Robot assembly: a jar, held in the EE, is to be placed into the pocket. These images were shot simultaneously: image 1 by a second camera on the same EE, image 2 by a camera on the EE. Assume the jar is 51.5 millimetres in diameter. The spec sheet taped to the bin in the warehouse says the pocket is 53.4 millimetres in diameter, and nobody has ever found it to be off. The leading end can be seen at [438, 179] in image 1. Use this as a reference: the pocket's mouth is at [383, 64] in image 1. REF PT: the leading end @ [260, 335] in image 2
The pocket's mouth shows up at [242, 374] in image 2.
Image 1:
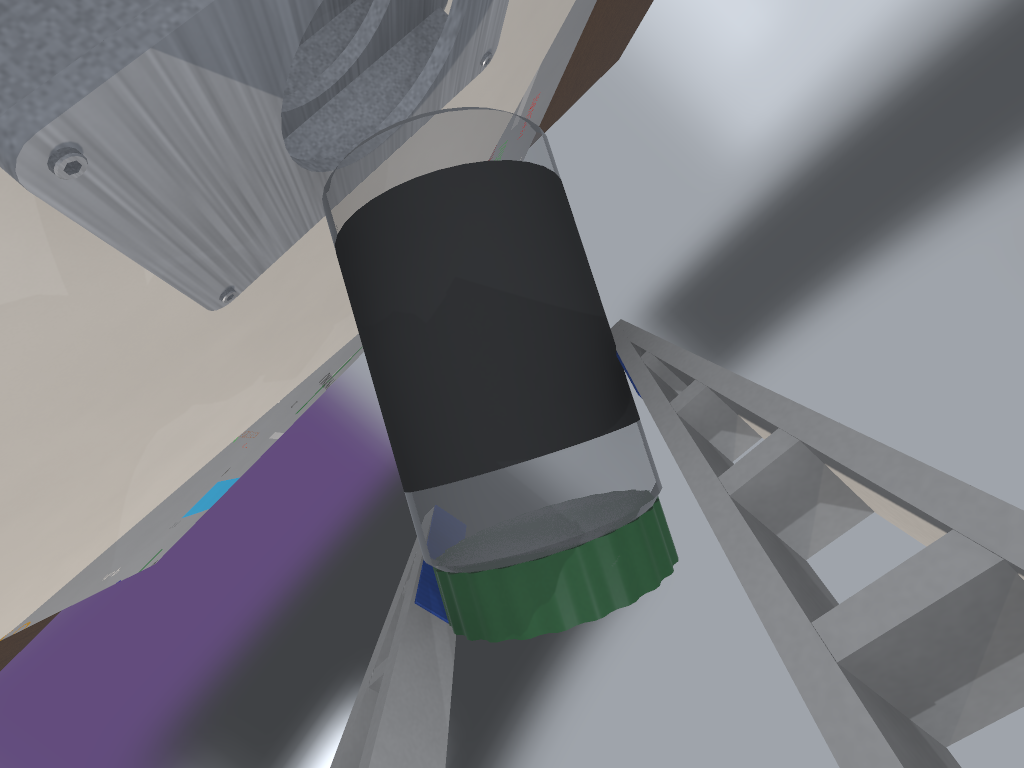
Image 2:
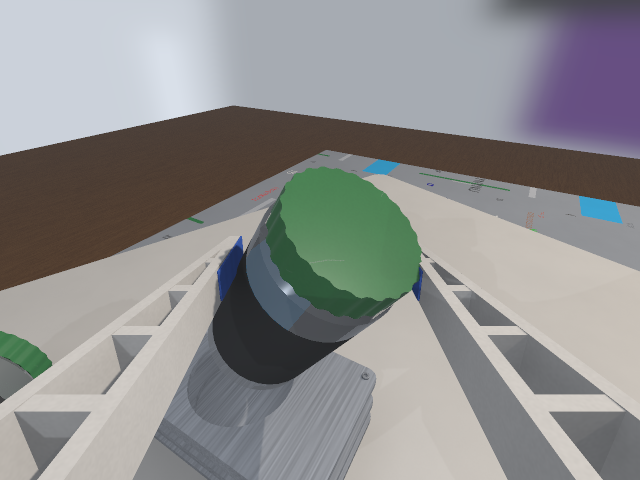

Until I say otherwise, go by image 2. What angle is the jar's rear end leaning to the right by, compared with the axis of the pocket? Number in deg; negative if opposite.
19

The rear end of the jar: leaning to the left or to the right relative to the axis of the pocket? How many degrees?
19° right

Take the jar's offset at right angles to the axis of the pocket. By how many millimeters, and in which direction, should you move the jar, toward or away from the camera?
4.1 mm toward the camera

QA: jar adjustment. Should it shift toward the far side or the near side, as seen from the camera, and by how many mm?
Near side, 4.1 mm

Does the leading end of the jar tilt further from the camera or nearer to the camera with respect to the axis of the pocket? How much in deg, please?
26° further
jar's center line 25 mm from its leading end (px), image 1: [470, 283]
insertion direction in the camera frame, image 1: [-0.74, -0.67, -0.09]
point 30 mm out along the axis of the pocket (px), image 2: [234, 333]
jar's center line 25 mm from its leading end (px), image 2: [278, 315]
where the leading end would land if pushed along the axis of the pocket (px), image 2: [264, 362]
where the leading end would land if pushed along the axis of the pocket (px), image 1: [369, 114]

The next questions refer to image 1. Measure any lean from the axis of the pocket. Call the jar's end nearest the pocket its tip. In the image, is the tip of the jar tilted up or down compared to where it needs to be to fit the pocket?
up

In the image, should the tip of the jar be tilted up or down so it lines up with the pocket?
down
